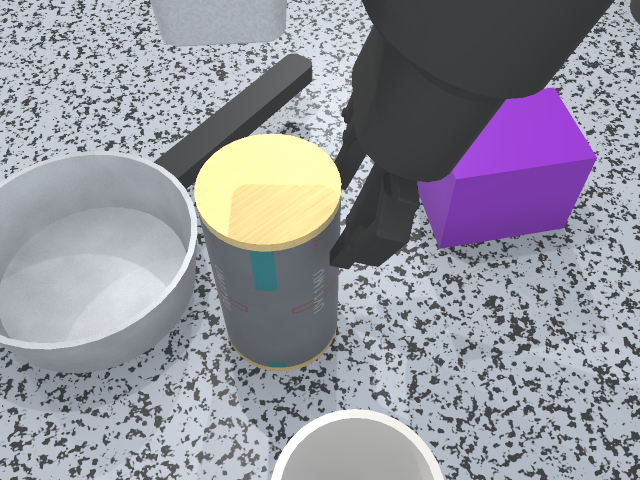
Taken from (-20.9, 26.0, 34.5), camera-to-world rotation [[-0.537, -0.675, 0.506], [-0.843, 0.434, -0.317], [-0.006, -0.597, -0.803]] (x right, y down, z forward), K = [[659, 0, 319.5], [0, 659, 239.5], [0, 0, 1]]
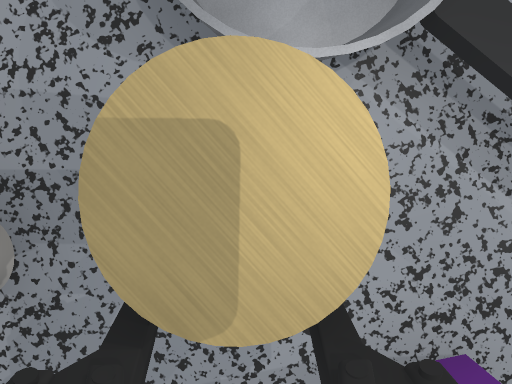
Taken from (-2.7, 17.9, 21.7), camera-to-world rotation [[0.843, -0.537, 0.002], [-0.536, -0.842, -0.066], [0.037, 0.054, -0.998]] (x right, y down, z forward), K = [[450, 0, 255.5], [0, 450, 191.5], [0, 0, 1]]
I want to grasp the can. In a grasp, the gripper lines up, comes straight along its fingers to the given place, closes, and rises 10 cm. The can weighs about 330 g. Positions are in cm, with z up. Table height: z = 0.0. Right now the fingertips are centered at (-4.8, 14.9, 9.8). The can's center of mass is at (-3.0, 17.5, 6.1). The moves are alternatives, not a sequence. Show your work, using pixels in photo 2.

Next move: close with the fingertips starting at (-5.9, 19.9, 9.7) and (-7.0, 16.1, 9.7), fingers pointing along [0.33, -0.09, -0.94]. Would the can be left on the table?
Open fingertips: (94, 170) and (140, 314)
Their height above the table: 9.7 cm
Way in: clear.
The fingers overlap it by 0.8 cm from their tips.
They meet a corner or a slope.
That's too steep for friction to hold.
Answer: Yes.

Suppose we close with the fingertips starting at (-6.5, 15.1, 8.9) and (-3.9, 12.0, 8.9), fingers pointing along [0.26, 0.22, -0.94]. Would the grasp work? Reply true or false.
Open fingertips: (180, 323) and (312, 362)
Their height above the table: 8.9 cm
Way in: clear.
Between the pads: nothing. They close 0.5 cm to the side of it.
Answer: false
